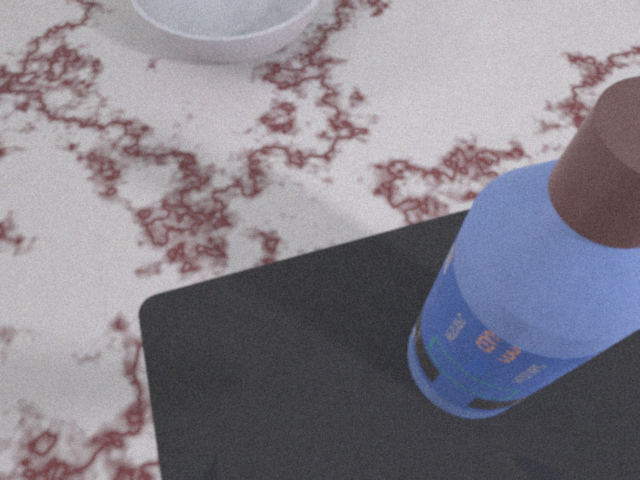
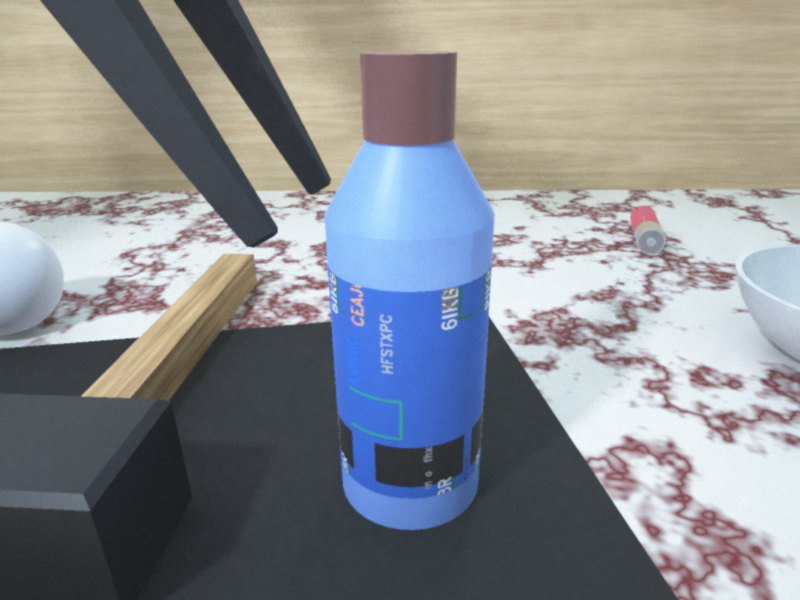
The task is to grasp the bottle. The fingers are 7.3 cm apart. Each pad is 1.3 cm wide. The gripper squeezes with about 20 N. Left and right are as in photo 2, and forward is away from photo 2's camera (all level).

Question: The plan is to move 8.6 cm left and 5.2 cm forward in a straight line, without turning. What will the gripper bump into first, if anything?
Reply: Nothing
